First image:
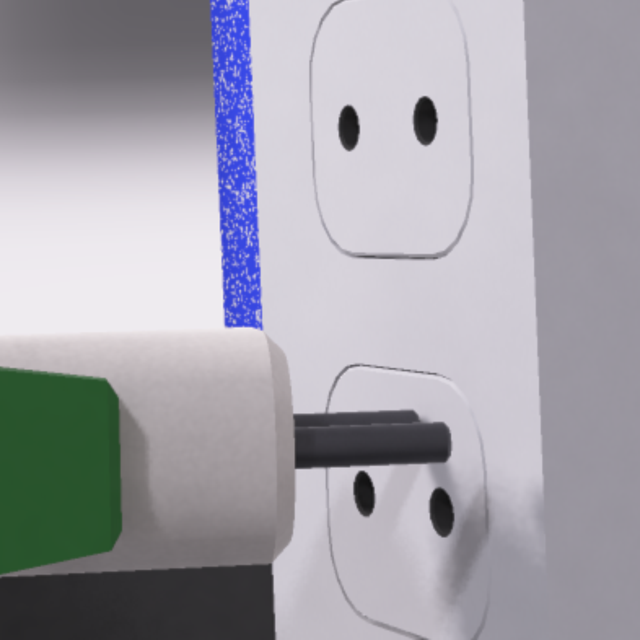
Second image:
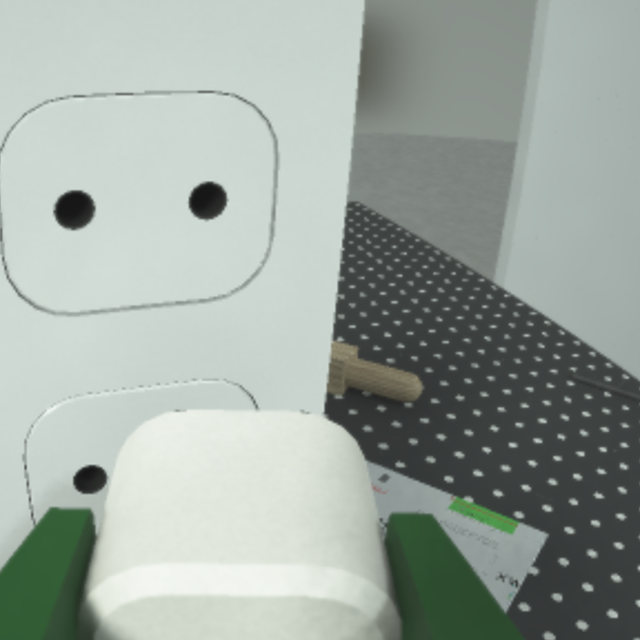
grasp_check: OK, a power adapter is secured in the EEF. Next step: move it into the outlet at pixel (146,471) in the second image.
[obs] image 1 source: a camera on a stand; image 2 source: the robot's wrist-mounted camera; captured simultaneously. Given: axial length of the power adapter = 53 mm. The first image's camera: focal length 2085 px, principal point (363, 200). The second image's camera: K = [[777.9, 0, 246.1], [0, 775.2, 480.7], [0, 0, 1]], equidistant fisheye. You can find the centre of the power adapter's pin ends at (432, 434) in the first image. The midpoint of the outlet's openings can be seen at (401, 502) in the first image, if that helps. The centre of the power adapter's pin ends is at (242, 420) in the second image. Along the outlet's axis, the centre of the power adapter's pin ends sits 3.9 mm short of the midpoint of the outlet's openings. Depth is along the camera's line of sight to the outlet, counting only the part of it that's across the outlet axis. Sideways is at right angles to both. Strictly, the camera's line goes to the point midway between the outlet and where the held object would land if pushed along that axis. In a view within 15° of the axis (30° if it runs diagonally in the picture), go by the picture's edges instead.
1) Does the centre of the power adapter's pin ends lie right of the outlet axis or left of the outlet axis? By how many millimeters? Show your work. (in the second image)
Tip at (242, 420), outlet at (146, 471)
Gap along the axis ≈ 3.9 mm
Pushed straight in, it lands at (234, 408)
Its miss has a component of 107.2 px right
Scale that way ≈ 6.07 px/mm
Offset = 107.2 / 6.07 = 17.7 mm
Answer: 17.7 mm right
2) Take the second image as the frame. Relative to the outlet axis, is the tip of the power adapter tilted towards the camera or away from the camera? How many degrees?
9° away
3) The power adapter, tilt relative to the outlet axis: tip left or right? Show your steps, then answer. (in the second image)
Tip at (242, 420)
30 mm back along its center line: (240, 535)
If it were straight, that would be at (316, 533)
The difference has a component of 68.5 px left
At about 7.72 px/mm, that's 68.5 / 7.72 = 8.9 mm
Its rear end leans asin(8.9 / 30) = 17° that way, so its tip points right
Answer: right
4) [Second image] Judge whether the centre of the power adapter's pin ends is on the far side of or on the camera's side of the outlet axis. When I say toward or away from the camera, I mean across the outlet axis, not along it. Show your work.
The second image: tip at (242, 420), outlet at (146, 471)
The first image: tip at (432, 434), outlet at (401, 502)
Let g be the gap along the axis, d the offset away from the second image's camera, and s the offset to the right in the second image
s ≈ 17.7 mm
In the second image it looks -1.7 mm out along the axis: 0.59 g + 0.8 d - 0.09 s = -1.7
In the first image it looks -4.4 mm out along the axis: 0.88 g - 0.11 d - 0.46 s = -4.4
Solving: g = 3.9 mm, d = -3.0 mm
Answer: camera's side
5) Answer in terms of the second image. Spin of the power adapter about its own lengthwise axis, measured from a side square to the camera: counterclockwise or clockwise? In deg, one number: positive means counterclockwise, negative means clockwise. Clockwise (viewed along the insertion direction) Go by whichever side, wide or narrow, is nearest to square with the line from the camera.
0
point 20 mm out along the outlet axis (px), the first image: (248, 521)
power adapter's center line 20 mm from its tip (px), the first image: (254, 442)
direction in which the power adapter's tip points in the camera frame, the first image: [0.99, -0.02, 0.15]
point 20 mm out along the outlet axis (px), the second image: (177, 545)
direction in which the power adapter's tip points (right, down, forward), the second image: [0.00, -0.56, 0.83]
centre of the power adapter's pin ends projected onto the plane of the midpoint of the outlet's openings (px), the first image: (462, 431)
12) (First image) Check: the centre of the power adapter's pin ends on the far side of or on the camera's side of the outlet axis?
camera's side
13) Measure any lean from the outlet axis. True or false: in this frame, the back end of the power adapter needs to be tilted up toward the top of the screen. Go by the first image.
False
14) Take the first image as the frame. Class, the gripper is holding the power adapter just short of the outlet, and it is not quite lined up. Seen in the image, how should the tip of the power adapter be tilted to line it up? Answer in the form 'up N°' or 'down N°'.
up 4°
